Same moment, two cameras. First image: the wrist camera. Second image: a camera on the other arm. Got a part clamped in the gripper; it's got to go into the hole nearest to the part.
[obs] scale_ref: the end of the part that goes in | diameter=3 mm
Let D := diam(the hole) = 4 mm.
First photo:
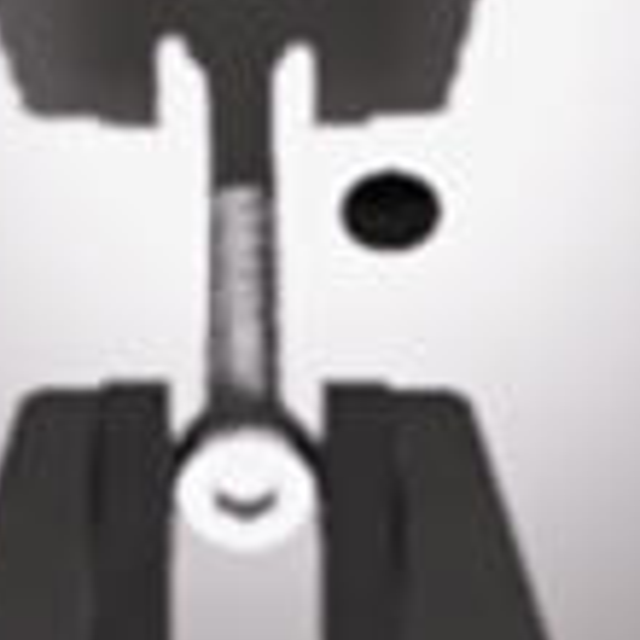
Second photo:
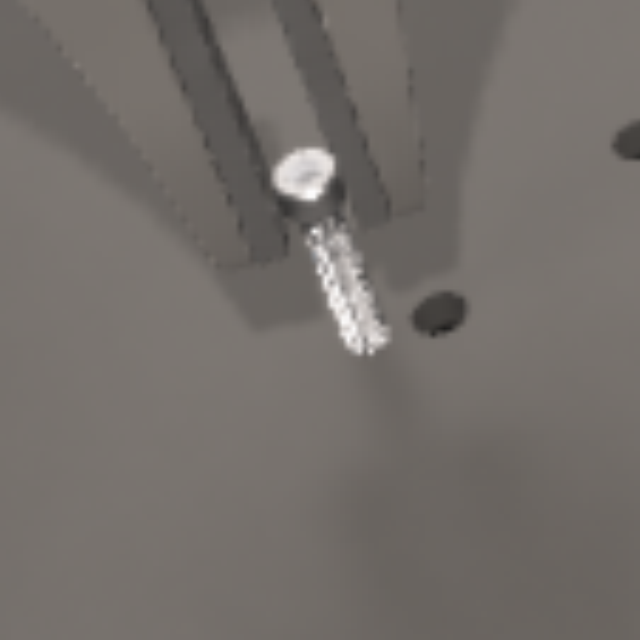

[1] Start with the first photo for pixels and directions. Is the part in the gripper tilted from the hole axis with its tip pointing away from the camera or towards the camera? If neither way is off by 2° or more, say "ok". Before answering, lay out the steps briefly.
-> Tip at (244, 220)
10 mm back along its center line: (245, 386)
If it were straight, that would be at (245, 386)
The difference has a component of 0.0 px away from the camera
At about 24.61 px/mm, that's 0.0 / 24.61 = 0.0 mm
Its rear end leans asin(0.0 / 10) = 0° that way
Answer: ok
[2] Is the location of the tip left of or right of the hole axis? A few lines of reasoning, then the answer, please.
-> Tip at (244, 220), hole at (390, 211)
Gap along the axis ≈ 0.1 mm
Pushed straight in, it lands at (244, 218)
Its miss has a component of 145.8 px left
Scale that way ≈ 28.51 px/mm
Offset = 145.8 / 28.51 = 5.1 mm
Answer: Left
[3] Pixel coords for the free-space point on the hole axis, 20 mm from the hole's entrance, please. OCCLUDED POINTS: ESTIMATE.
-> (409, 563)
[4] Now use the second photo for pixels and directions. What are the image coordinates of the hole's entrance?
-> (439, 313)
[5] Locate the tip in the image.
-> (368, 337)
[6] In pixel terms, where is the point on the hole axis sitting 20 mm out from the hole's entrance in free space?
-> (362, 101)
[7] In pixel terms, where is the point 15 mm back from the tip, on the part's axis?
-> (308, 182)
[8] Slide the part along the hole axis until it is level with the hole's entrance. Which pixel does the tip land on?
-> (369, 339)
